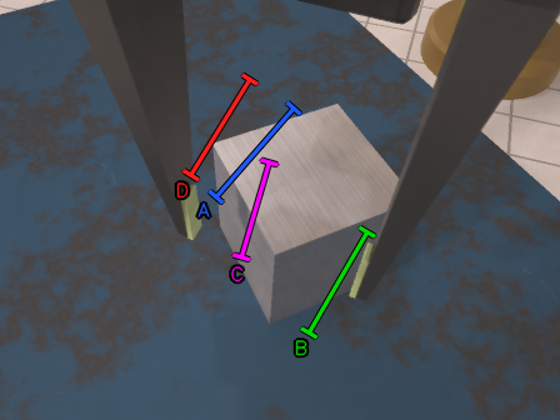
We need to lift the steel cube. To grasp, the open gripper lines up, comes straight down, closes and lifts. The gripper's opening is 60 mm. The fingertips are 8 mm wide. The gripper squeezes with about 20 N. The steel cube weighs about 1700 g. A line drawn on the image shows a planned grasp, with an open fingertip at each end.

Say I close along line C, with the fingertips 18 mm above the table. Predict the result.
A finger hits the steel cube on the way in.
